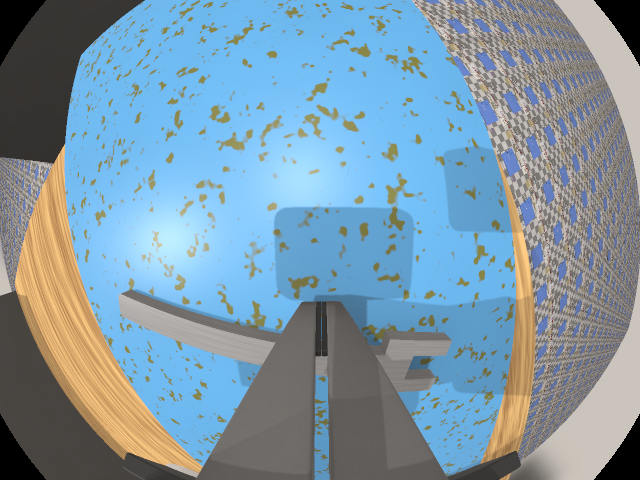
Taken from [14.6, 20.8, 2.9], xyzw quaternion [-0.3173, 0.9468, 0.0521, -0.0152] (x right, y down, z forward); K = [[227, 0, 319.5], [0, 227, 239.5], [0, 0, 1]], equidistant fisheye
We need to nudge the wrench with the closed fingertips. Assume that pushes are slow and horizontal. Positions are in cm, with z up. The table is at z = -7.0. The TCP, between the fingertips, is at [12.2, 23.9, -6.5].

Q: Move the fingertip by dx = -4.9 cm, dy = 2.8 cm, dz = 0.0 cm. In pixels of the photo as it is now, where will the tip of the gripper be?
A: [361, 387]

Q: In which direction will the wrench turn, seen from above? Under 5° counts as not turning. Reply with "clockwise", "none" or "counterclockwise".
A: clockwise

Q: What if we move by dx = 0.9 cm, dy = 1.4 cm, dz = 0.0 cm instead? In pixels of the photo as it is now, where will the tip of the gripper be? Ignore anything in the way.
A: [287, 314]

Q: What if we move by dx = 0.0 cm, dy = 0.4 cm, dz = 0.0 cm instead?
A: [316, 310]
